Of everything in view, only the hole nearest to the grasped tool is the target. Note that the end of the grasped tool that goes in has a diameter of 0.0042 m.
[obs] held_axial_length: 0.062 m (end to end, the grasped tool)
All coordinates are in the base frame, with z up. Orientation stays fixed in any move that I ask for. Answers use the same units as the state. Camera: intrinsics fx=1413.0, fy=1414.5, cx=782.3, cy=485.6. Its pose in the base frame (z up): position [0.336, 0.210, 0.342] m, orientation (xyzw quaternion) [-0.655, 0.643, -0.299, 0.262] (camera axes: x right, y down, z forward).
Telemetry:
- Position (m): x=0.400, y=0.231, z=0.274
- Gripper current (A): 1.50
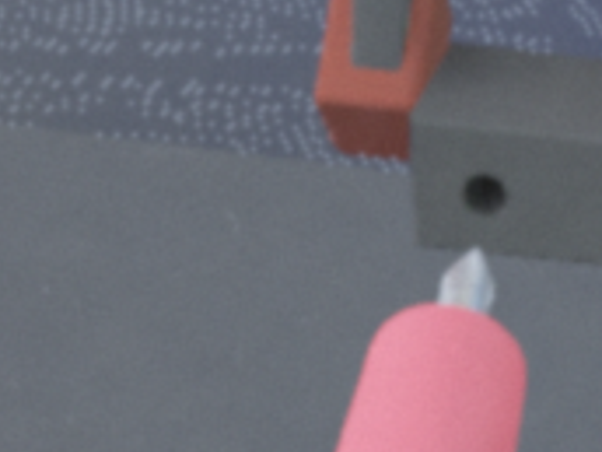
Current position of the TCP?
x=0.400, y=0.231, z=0.274
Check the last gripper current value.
1.50 A
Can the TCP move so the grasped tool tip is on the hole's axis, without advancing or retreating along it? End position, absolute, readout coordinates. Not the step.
x=0.400, y=0.234, z=0.271
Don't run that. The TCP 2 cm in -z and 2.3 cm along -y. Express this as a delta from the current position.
x=0.000, y=-0.023, z=-0.020
